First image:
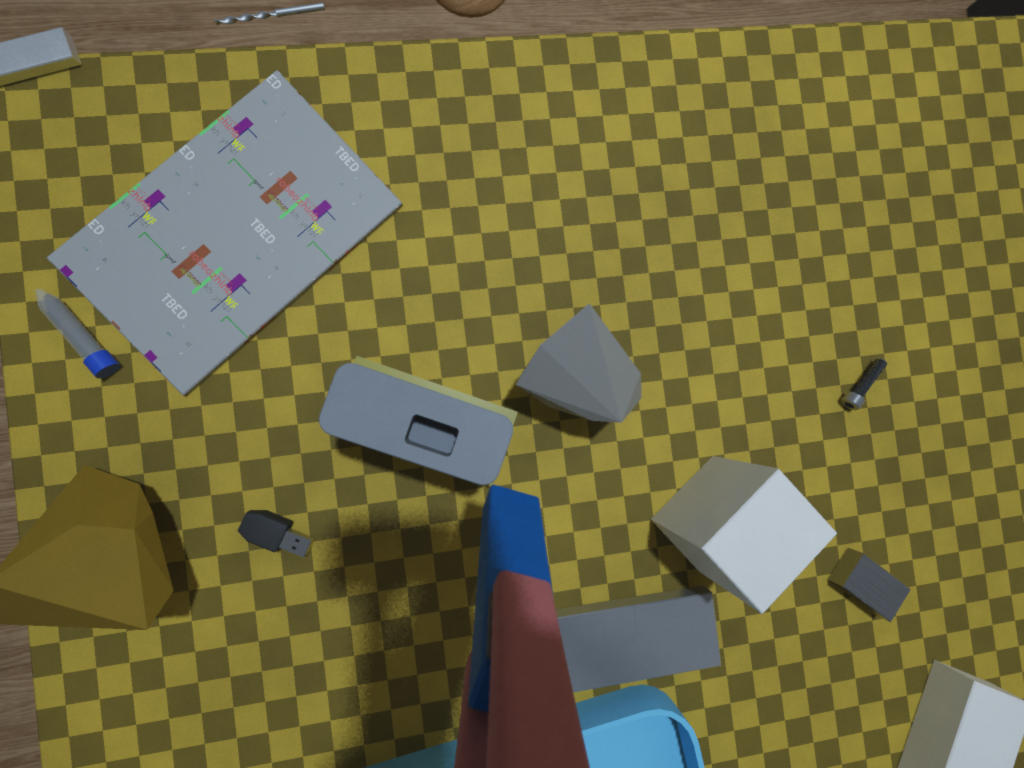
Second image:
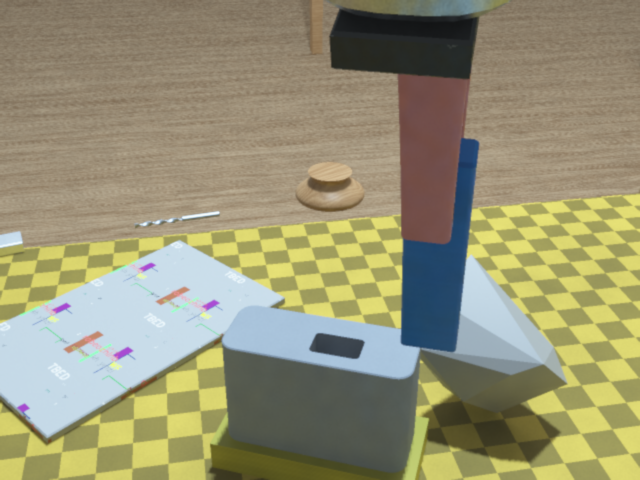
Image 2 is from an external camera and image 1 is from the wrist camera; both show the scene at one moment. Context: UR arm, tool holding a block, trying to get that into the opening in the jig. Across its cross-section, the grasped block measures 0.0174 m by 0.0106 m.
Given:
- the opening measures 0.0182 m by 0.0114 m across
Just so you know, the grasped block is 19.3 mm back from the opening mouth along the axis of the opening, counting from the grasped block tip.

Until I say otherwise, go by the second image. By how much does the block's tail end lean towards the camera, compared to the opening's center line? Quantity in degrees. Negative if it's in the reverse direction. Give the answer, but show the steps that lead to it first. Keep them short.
If it were straight, the block would be seen about 53° from end-on
It's seen about 35° from end-on
Its tail end leans 53 - 35 = 18° nearer to the camera, so its tip points further from the camera
Final answer: 18

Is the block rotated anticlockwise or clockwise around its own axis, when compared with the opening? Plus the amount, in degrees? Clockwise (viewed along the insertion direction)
3° anticlockwise

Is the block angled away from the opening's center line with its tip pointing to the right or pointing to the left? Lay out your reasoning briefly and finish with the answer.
Tip at (429, 336)
30 mm back along its center line: (433, 277)
If it were straight, that would be at (436, 256)
The difference has a component of 3.7 px to the left
At about 3.42 px/mm, that's 3.7 / 3.42 = 1.1 mm
Its tail end leans asin(1.1 / 30) = 2° that way, so its tip points to the right
Final answer: Right

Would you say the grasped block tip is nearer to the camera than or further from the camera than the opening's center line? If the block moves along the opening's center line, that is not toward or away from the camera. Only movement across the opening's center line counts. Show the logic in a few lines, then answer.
Tip at (429, 336), opening at (337, 345)
Gap along the axis ≈ 19.3 mm
Pushed straight in, it lands at (425, 383)
Its miss has a component of 32.4 px nearer to the camera
Scale that way ≈ 1.87 px/mm
Offset = 32.4 / 1.87 = 17.3 mm
Final answer: Nearer

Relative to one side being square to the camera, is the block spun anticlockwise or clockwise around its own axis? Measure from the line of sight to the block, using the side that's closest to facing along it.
Clockwise
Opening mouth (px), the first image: (431, 435)
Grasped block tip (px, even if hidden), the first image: (510, 503)
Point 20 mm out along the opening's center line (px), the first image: (429, 438)
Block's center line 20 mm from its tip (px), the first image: (511, 534)
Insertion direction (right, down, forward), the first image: [-0.11, 0.04, 0.99]
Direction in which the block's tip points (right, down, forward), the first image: [-0.02, -0.26, 0.97]
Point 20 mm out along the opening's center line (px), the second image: (337, 298)
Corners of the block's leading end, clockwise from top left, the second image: (407, 322), (455, 329), (452, 351), (403, 344)
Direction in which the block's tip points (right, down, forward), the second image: [0.06, 0.67, 0.74]
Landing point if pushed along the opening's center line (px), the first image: (505, 493)
